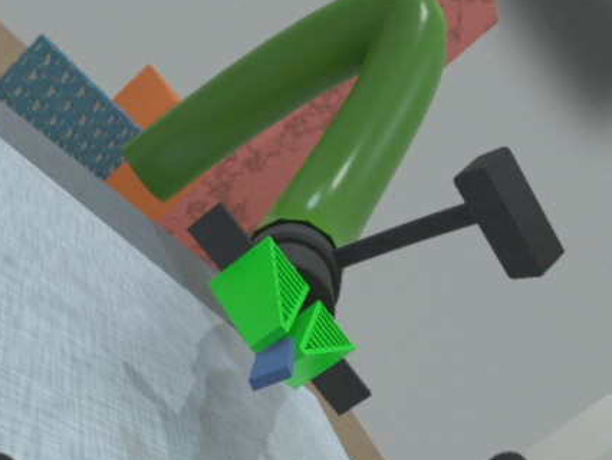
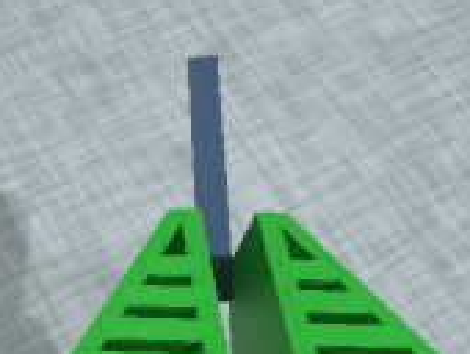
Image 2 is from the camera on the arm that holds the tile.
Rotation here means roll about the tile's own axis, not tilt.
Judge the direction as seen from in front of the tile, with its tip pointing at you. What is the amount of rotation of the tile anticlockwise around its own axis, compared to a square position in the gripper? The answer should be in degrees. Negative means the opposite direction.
-15
